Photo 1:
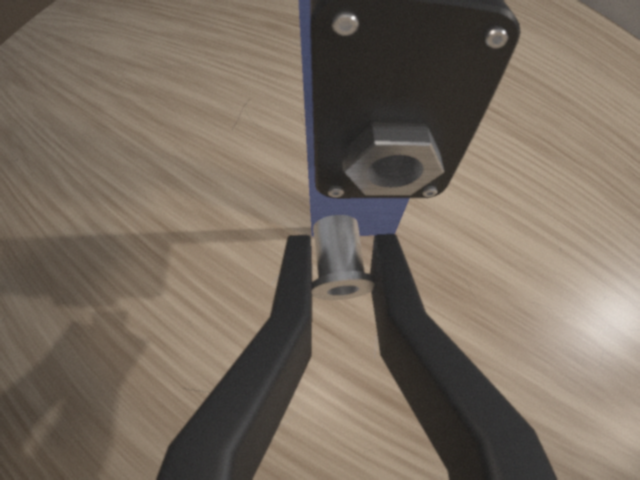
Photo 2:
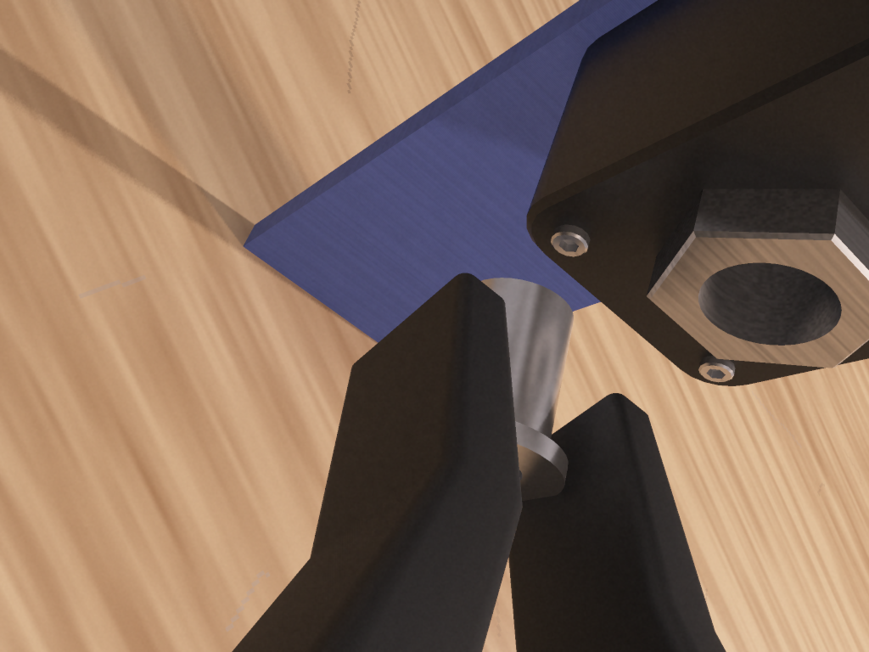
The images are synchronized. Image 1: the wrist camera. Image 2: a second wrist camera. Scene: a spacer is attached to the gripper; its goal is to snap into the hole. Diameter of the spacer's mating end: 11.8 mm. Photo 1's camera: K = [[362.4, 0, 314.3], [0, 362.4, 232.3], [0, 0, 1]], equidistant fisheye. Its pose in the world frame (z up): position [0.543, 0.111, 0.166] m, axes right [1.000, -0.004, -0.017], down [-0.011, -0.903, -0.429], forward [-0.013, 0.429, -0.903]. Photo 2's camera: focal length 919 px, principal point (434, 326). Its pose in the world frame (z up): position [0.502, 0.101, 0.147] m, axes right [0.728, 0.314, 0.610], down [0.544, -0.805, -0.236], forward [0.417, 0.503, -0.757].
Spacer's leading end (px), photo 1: (335, 226)
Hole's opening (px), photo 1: (395, 172)
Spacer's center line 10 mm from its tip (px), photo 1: (339, 260)
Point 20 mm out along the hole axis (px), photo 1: (405, 256)
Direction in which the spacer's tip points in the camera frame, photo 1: [-0.08, -0.89, 0.46]
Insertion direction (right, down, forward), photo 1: [0.00, -0.90, 0.43]
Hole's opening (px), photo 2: (767, 306)
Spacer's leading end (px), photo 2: (517, 310)
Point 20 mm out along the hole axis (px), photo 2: (736, 496)
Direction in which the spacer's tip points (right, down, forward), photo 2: [0.24, -0.84, 0.49]
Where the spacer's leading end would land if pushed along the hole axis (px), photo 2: (524, 289)
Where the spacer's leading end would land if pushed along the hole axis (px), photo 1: (335, 216)
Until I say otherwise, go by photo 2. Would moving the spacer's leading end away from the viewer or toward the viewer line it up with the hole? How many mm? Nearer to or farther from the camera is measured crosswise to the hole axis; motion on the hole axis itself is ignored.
6.8 mm toward
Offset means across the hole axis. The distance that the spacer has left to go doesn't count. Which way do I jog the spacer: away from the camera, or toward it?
toward
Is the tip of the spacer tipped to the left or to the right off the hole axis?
Left
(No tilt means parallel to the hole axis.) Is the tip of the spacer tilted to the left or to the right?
The tip is tilted to the left.
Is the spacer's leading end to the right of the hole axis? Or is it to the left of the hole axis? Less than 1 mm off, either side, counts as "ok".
Left
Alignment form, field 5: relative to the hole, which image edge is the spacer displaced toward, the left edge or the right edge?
Left edge
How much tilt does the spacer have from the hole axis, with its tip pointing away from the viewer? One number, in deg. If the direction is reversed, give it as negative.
-2
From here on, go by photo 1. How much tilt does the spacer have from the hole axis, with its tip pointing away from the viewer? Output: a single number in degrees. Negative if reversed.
1
